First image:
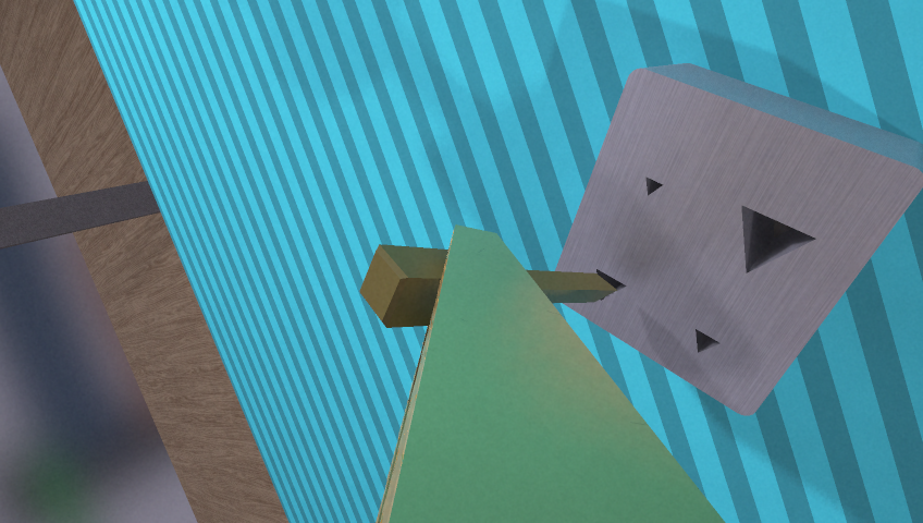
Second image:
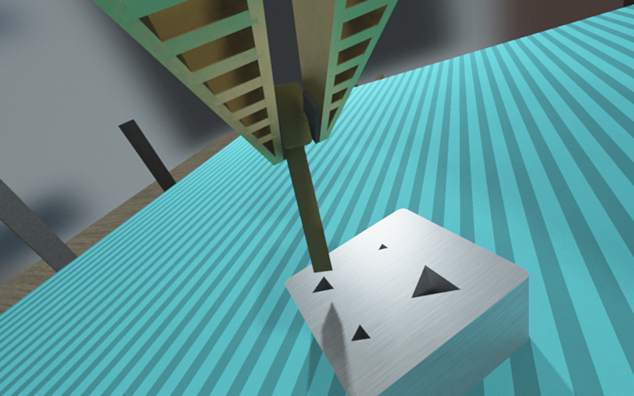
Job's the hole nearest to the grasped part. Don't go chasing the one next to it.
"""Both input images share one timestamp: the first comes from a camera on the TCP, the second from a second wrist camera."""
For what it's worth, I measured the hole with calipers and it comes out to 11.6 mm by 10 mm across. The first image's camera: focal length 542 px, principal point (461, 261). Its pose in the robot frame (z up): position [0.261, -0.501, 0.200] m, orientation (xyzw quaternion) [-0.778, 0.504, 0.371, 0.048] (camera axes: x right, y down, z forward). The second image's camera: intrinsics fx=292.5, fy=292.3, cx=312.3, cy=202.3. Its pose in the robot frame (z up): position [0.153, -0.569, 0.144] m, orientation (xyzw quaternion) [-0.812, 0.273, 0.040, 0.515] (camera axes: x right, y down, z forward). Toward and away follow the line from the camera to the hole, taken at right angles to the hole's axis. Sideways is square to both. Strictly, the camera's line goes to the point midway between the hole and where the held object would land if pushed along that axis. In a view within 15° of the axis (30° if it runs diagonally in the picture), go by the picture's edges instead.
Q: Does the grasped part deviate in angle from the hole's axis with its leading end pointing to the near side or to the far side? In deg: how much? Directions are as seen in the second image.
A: 17 deg to the near side
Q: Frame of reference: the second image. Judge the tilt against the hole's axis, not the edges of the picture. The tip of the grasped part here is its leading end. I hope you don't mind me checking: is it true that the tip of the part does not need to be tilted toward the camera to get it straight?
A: Yes
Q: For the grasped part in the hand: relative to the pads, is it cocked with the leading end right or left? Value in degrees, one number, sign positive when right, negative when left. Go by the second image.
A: -13
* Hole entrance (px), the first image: (607, 285)
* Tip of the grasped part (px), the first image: (602, 288)
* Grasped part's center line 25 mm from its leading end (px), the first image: (554, 287)
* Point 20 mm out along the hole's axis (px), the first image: (579, 306)
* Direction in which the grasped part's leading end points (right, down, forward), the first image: [0.73, 0.04, 0.68]
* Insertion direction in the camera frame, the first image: [0.63, -0.30, 0.72]
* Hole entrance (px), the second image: (323, 285)
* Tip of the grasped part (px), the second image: (324, 269)
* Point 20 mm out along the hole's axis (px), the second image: (309, 256)
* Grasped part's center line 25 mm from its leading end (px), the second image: (312, 219)
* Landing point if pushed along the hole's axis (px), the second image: (330, 283)
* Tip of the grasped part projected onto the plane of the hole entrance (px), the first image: (615, 278)
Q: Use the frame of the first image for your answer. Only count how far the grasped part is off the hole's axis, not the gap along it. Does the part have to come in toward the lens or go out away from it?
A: out
